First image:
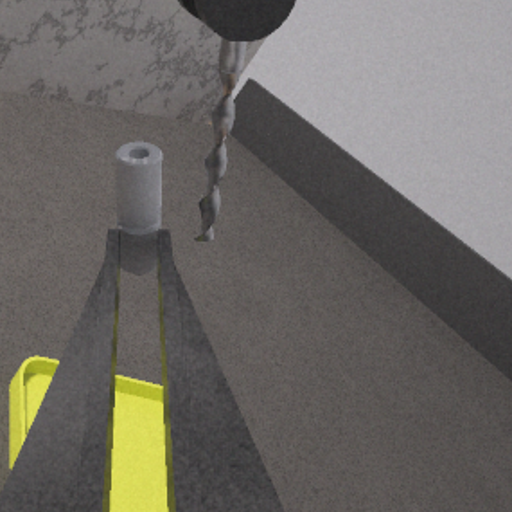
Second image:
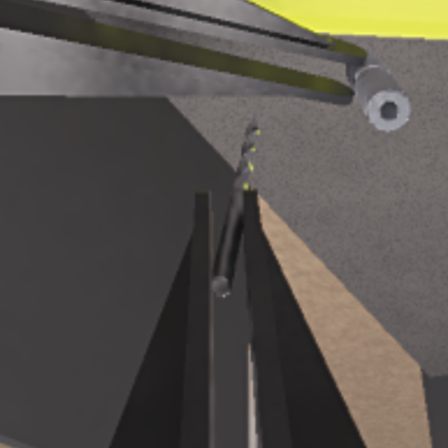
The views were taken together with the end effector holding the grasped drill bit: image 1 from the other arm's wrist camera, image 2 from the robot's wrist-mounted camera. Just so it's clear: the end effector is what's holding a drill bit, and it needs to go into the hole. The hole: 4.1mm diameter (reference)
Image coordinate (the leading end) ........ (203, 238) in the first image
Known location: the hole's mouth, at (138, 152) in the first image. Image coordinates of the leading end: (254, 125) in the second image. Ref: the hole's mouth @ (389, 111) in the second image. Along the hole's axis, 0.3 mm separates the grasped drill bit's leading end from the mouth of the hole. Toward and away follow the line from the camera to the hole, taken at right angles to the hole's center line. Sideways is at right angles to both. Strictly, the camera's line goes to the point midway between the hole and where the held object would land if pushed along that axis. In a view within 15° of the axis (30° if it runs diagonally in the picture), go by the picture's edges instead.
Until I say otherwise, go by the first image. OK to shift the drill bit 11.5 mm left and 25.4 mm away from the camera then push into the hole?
Not yet. Swing the drill bit's tail end 3° left and 8° away from the camera, pivoting on its leading end. Then make that move, and slide it straight in.
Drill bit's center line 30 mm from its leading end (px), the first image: (229, 68)
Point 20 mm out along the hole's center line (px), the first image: (138, 56)
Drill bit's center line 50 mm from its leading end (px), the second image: (224, 267)
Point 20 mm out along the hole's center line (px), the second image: (414, 153)
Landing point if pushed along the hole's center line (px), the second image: (254, 125)
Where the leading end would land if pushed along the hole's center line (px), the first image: (203, 239)
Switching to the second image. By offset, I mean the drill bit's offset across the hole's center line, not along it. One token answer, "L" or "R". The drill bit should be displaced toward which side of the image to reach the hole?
R
